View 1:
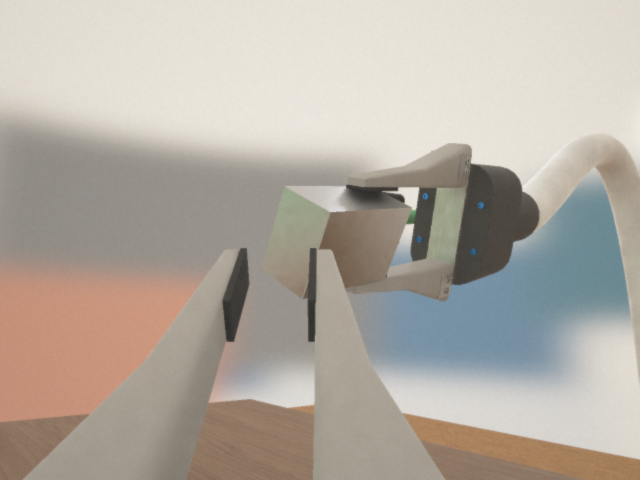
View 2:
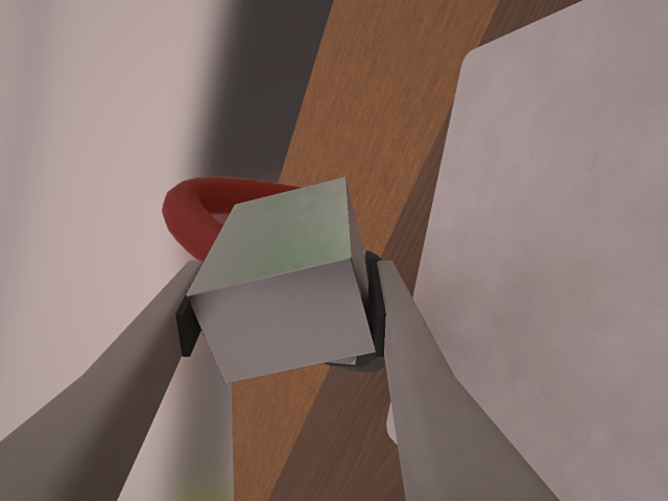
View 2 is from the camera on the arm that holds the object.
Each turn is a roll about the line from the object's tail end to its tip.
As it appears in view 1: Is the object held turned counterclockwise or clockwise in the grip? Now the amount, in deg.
Clockwise, 14.5°
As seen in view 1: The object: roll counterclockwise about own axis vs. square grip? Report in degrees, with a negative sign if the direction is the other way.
-14.5
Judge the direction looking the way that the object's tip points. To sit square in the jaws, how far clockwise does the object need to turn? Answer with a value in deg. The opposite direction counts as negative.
+14.5
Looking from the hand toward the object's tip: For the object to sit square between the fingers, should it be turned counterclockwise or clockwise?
Clockwise
